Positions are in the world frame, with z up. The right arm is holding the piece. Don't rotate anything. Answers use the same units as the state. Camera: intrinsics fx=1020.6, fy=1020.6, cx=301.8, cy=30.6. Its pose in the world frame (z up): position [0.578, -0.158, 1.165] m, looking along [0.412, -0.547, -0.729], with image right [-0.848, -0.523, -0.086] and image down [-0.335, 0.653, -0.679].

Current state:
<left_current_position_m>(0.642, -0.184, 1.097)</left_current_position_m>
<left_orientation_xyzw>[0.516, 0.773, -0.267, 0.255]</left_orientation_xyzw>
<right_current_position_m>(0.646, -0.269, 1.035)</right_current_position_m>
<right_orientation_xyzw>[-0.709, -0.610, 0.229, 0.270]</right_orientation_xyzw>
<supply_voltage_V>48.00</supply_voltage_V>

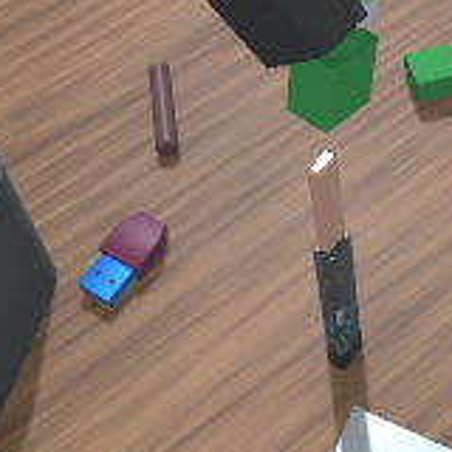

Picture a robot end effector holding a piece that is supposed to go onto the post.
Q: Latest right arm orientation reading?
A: [-0.709, -0.610, 0.229, 0.270]
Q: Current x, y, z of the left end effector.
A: (0.642, -0.184, 1.097)
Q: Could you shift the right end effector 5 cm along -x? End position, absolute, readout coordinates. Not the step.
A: (0.596, -0.269, 1.035)
